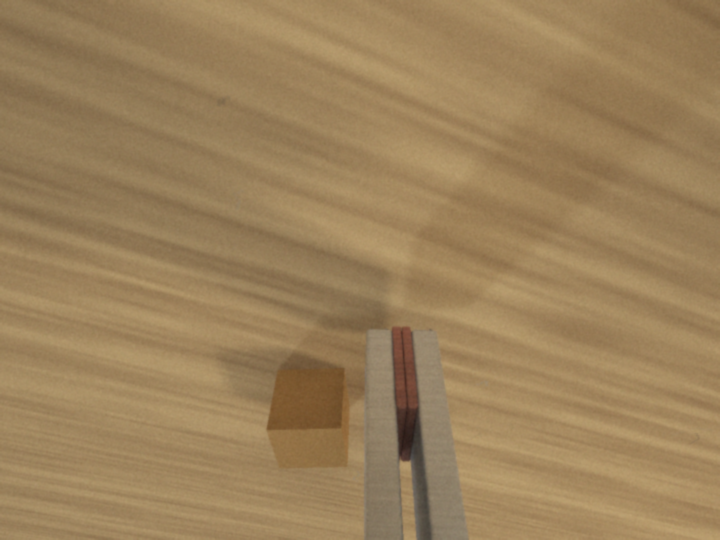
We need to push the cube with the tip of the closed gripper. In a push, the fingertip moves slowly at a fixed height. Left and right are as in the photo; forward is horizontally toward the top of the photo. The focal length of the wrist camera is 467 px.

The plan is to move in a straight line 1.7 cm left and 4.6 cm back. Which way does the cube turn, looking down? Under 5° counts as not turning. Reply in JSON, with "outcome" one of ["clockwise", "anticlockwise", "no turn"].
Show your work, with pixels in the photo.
The push goes from [398, 355] to [339, 447].
In the photo, it goes mostly down.
The center of mass is at [312, 417]. Projected to the push's height, it's at [311, 424].
The push's line passes right of the center of mass.
Pushing down, right of the center of mass, turns it clockwise.
Answer: {"outcome": "clockwise"}
